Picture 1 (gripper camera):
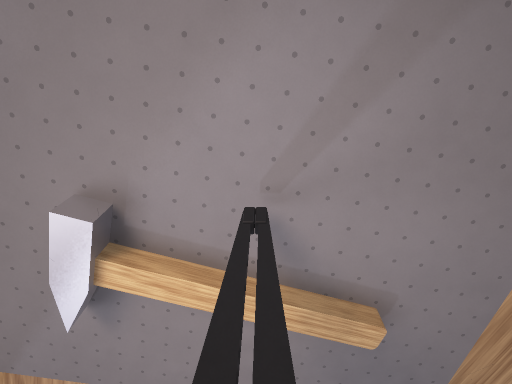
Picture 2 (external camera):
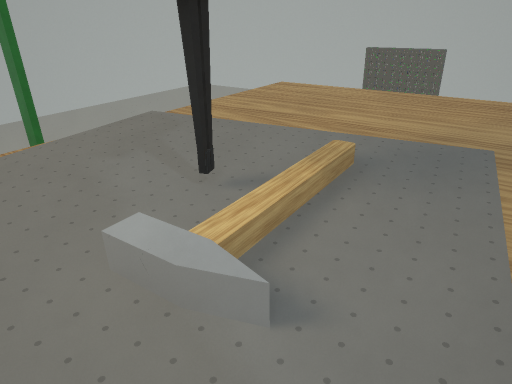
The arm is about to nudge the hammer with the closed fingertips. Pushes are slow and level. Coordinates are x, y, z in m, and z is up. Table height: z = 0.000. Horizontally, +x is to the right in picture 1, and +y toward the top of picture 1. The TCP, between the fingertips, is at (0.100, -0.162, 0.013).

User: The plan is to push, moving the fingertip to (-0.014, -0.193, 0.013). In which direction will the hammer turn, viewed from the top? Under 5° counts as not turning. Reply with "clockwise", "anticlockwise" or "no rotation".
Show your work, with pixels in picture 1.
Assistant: The push goes from (255, 212) to (70, 255).
In picture 1, it goes mostly left.
The center of mass is at (102, 262).
The push's line passes above the center of mass.
Pushing left, above the center of mass, turns it counterclockwise.
Answer: anticlockwise
